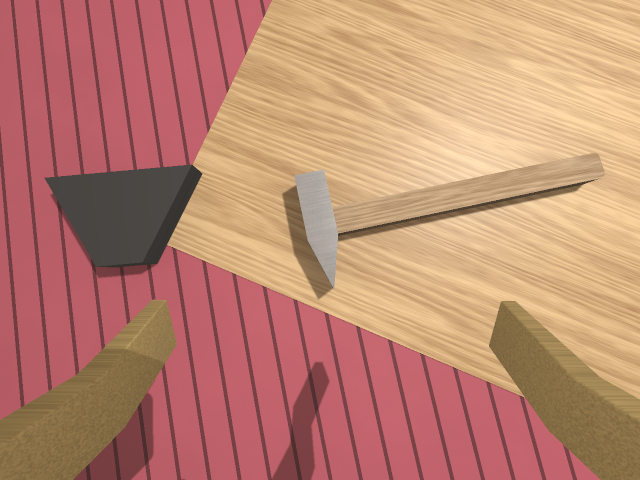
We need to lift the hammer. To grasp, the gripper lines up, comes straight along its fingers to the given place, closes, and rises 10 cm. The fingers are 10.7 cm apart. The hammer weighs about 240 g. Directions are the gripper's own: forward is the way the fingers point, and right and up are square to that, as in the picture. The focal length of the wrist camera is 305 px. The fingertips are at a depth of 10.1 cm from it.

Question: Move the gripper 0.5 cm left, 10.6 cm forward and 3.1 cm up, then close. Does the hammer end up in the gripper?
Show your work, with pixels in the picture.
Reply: Open fingertips: (232, 171) and (407, 171)
Their height above the table: 4.0 cm
Way in: clear.
Between the pads: nothing. They close 1.7 cm short of it.
Answer: No
